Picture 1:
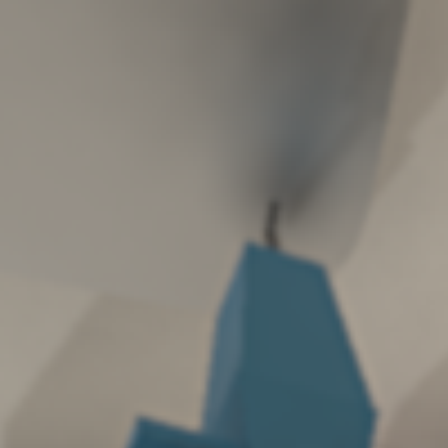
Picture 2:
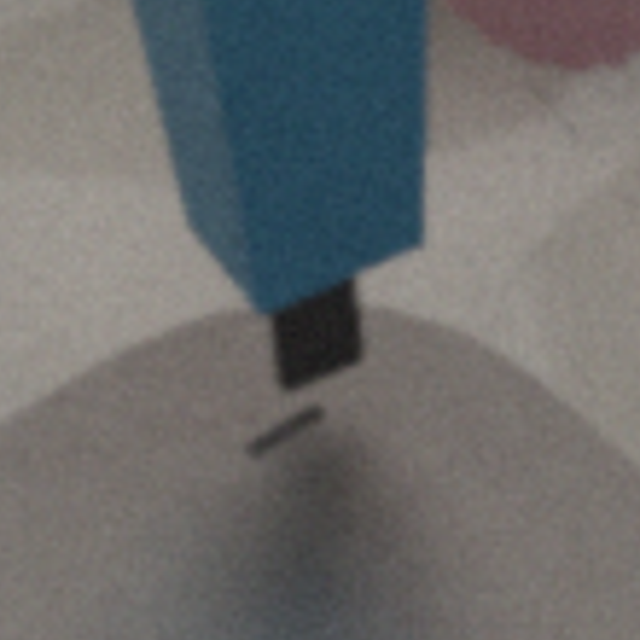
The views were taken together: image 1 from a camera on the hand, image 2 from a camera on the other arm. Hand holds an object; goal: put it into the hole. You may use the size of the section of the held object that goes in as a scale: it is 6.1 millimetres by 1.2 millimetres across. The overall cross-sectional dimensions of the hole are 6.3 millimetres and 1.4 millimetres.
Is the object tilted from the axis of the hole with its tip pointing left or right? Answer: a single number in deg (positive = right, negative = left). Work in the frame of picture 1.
-6
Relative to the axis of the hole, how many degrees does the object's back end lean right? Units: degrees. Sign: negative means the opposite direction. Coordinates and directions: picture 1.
6
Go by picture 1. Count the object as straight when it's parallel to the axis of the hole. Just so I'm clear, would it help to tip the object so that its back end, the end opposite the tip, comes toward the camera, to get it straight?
No
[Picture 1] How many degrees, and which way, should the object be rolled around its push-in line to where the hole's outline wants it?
11° counterclockwise.
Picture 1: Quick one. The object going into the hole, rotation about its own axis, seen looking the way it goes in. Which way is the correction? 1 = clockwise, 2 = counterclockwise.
2
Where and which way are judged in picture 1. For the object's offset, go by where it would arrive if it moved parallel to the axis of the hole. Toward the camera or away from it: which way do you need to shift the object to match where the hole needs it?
Toward
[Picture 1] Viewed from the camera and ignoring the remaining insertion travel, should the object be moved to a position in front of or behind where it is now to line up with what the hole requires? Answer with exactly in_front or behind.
in_front
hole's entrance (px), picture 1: (271, 221)
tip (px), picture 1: (267, 252)
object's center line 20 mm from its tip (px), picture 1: (272, 326)
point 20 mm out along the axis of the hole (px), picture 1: (260, 294)
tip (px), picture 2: (321, 372)
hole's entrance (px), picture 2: (285, 430)
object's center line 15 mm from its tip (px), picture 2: (298, 181)
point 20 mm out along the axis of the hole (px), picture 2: (280, 187)
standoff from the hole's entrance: 3.1 mm
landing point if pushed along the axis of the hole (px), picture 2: (321, 408)
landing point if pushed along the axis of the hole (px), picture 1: (268, 241)
